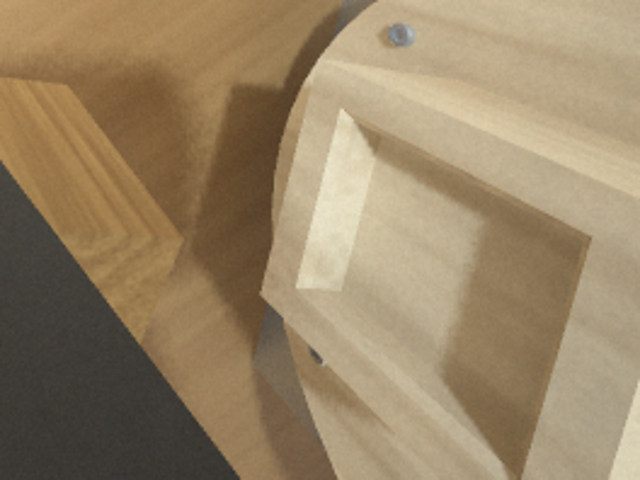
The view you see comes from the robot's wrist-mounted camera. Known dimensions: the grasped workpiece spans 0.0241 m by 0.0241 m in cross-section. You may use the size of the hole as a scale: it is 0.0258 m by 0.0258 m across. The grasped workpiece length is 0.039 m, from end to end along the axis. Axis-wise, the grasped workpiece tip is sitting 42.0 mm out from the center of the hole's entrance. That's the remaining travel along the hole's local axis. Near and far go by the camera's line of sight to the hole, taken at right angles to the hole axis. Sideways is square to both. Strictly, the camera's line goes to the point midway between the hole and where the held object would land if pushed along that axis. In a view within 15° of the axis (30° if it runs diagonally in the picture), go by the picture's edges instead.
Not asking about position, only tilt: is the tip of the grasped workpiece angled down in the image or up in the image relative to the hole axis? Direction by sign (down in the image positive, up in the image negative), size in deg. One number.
-2

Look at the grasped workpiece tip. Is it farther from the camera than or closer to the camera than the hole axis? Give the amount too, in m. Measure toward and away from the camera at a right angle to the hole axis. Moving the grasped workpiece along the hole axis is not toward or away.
0.0003 m closer

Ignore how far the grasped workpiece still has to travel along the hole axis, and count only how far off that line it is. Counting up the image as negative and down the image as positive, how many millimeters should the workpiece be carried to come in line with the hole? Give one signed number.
-0.9 mm

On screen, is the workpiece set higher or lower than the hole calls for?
lower

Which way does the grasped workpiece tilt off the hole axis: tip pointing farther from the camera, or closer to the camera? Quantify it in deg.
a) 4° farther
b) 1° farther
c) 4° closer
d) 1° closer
a

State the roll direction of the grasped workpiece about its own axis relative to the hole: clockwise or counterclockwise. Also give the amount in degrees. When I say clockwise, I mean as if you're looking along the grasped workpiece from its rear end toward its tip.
10° clockwise

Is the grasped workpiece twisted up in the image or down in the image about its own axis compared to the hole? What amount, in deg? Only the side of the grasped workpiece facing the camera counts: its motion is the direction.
10° down
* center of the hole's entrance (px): (412, 268)
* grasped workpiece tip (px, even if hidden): (90, 236)
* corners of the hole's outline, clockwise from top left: (345, 119), (573, 240), (505, 473), (303, 287)
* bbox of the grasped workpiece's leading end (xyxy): [28, 96, 183, 412]
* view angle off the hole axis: 43°
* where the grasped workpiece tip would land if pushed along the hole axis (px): (417, 276)
